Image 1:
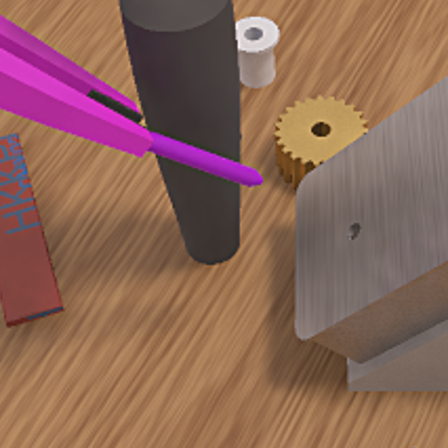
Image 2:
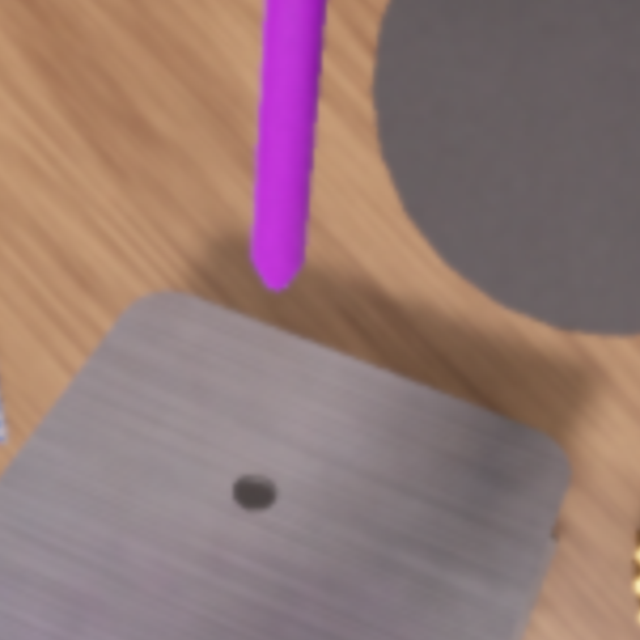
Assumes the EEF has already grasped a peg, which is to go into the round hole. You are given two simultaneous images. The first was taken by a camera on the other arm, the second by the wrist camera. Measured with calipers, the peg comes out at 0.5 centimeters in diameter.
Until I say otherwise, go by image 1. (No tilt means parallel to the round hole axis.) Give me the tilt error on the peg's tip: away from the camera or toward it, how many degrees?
Toward the camera, 2.0°
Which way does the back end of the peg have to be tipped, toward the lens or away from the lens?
Toward the lens
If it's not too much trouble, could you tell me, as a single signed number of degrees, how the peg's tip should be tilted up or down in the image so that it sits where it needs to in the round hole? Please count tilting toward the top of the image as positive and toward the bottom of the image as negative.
-8.7°
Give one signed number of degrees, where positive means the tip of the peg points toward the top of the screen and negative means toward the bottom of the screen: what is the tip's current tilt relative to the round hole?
8.7
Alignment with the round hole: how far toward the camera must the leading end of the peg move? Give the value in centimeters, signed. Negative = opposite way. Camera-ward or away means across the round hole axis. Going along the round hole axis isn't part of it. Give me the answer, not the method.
0.02
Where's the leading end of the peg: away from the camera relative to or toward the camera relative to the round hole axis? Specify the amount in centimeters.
away, 0.02 cm
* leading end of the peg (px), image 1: [261, 181]
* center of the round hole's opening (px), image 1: [353, 231]
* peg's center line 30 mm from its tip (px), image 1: [163, 146]
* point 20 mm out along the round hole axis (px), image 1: [301, 201]
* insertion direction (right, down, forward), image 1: [0.78, 0.43, 0.45]
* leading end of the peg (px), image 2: [276, 282]
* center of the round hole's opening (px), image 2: [254, 492]
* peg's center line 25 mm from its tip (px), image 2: [293, 38]
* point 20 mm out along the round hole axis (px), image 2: [266, 381]
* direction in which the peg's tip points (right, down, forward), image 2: [-0.08, 0.73, 0.68]
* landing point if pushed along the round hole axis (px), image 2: [255, 488]
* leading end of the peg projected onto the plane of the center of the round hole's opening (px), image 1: [352, 232]
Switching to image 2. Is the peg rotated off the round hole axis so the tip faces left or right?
right
